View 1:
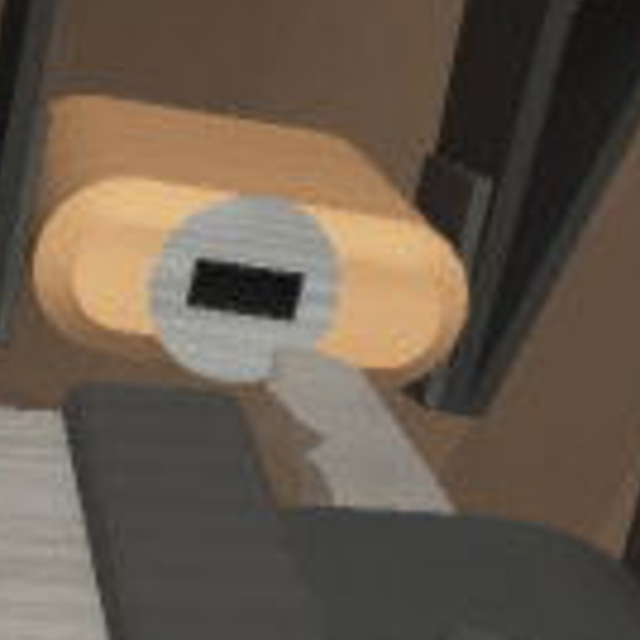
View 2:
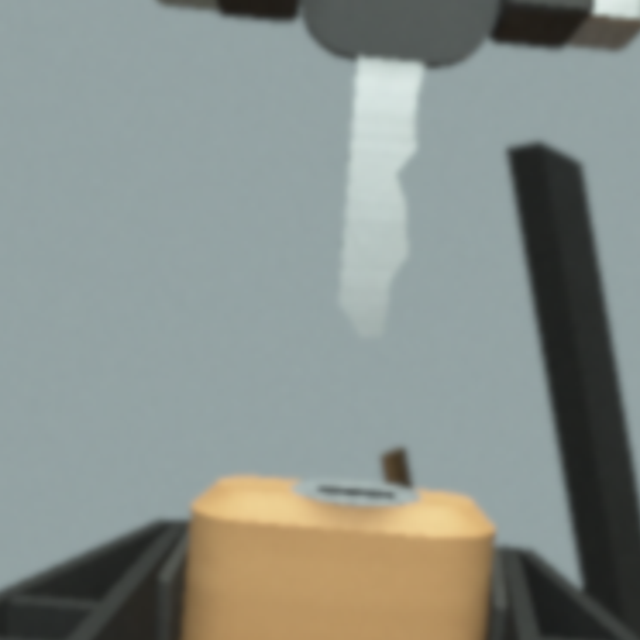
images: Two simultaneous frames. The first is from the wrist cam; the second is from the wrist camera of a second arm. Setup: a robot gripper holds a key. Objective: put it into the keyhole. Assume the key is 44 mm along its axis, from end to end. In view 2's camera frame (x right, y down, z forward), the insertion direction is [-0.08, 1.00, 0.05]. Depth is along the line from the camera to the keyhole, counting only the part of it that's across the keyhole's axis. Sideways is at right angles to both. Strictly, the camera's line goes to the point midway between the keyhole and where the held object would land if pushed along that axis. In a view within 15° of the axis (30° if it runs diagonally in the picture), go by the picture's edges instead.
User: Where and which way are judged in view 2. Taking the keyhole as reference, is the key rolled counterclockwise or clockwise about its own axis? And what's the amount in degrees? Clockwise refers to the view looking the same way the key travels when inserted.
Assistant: Counterclockwise, 5 deg

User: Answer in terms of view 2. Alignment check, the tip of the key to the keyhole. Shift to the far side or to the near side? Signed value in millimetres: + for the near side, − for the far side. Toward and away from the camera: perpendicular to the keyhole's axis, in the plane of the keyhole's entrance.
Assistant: 0.0

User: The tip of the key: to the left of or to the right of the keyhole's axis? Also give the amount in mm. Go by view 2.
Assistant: Right, 0.2 mm
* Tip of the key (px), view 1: (287, 365)
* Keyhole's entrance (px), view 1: (245, 290)
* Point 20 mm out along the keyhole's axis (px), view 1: (308, 396)
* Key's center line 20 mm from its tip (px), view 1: (366, 499)
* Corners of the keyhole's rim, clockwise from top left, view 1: (195, 256), (305, 274), (293, 322), (184, 305)
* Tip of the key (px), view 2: (370, 336)
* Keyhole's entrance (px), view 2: (356, 492)
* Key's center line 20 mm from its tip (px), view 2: (388, 122)
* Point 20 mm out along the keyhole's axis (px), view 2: (373, 281)
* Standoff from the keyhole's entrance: 14.8 mm
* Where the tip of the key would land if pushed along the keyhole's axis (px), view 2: (358, 492)
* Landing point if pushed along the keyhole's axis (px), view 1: (242, 289)

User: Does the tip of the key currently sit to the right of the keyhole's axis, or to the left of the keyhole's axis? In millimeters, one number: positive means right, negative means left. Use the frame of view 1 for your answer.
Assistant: -0.1

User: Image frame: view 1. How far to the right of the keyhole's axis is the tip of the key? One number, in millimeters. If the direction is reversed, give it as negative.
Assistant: -0.1
